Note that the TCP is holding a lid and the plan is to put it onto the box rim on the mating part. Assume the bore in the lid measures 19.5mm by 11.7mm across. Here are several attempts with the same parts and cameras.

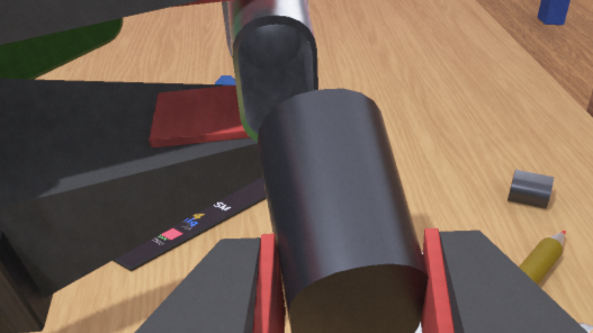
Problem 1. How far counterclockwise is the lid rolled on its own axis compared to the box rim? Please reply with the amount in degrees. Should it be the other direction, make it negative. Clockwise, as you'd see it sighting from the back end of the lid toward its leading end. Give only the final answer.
+2
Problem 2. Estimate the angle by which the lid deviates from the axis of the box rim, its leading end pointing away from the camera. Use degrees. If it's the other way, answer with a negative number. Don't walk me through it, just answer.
-14
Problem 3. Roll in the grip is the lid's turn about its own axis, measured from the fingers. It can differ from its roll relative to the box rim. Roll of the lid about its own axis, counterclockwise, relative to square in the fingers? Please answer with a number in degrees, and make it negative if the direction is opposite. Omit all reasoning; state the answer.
-2
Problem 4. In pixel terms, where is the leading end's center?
x=320, y=156
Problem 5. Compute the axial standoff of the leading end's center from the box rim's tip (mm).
11.2 mm

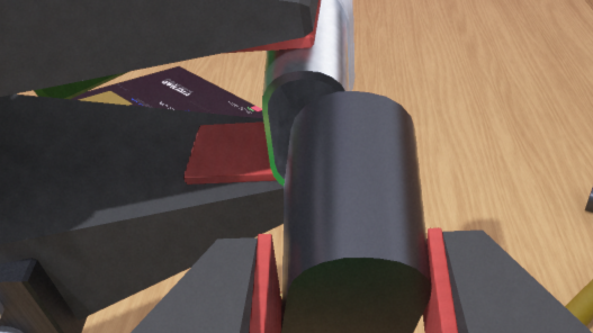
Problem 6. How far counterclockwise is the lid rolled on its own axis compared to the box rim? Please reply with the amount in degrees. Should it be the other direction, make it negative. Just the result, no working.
-10
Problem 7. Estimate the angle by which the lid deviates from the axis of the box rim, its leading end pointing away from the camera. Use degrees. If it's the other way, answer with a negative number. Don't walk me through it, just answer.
-8
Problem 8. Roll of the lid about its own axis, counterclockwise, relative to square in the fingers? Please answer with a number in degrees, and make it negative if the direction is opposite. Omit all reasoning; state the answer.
-10
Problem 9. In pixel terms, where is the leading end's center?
x=346, y=161
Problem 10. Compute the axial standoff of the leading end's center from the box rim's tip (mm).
3.1 mm

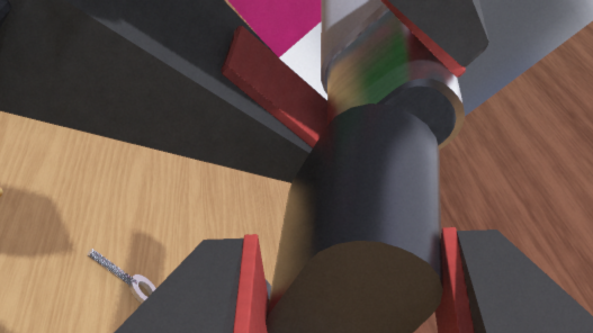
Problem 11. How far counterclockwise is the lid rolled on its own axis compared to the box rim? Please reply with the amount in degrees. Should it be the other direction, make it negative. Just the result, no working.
+20
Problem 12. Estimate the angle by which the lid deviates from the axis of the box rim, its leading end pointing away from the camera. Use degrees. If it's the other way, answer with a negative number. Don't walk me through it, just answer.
-1
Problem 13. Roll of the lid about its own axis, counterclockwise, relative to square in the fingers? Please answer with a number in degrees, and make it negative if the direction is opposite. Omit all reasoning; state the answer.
-30
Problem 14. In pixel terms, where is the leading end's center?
x=361, y=177
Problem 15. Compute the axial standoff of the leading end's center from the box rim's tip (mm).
2.7 mm

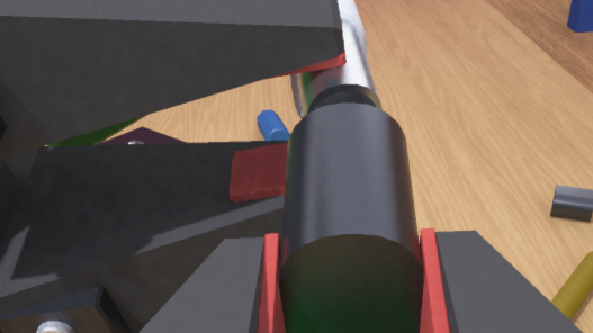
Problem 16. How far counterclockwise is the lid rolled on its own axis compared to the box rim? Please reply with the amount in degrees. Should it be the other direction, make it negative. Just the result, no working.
-2
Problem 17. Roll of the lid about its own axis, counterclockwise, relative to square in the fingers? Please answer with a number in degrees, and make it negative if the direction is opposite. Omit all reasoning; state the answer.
0
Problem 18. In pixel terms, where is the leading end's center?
x=348, y=181
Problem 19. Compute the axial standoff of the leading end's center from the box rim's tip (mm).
12.0 mm

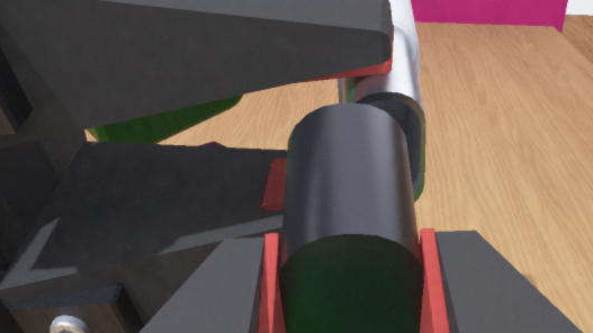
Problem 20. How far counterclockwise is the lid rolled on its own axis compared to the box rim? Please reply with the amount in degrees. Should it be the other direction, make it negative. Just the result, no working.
-2
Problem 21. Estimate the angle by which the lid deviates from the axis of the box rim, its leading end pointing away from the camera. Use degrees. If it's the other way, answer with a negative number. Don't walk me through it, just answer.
-3
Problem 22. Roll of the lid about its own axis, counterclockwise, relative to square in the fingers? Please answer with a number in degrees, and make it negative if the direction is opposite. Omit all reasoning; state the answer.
0
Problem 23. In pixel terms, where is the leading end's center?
x=348, y=181
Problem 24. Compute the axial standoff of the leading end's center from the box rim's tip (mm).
5.5 mm

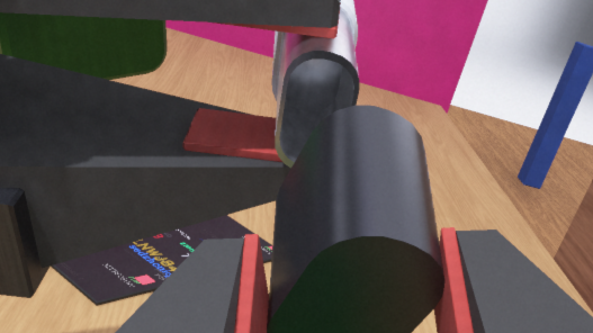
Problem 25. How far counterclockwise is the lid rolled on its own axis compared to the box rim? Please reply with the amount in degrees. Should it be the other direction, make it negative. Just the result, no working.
-16
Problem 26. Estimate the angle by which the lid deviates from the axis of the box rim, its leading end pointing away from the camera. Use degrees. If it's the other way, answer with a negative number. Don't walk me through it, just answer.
-6
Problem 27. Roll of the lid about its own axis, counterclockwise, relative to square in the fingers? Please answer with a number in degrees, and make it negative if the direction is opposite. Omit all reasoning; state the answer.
-30
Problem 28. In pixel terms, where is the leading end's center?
x=348, y=181
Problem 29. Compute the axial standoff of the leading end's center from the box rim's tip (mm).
14.9 mm

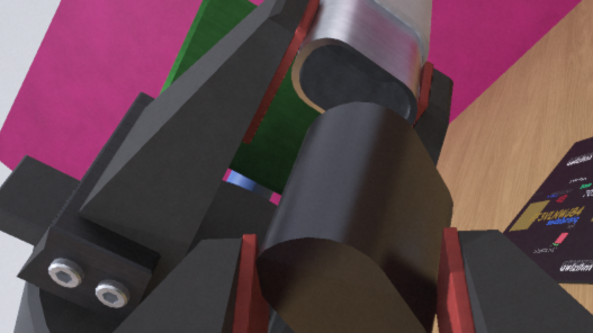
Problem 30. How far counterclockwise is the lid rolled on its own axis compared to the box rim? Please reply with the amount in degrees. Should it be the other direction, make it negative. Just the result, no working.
-27
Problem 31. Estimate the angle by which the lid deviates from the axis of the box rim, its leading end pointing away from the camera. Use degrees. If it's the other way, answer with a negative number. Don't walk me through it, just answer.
-8
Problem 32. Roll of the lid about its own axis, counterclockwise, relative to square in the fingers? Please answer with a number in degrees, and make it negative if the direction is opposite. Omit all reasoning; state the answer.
+29
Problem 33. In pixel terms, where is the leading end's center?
x=380, y=178
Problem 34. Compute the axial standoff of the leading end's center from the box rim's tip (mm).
14.7 mm

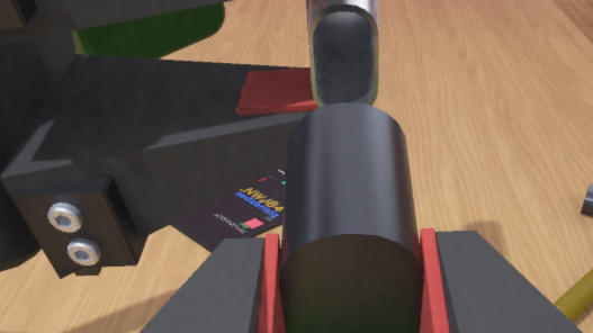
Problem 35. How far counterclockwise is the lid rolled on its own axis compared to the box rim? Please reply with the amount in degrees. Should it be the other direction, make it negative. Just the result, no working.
0
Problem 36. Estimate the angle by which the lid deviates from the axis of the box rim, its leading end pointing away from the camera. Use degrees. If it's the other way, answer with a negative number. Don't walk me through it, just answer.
0
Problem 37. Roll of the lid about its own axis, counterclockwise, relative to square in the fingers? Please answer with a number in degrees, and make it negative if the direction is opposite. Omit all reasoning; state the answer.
0
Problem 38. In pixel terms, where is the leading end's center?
x=348, y=181
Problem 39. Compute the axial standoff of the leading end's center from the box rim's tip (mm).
27.8 mm
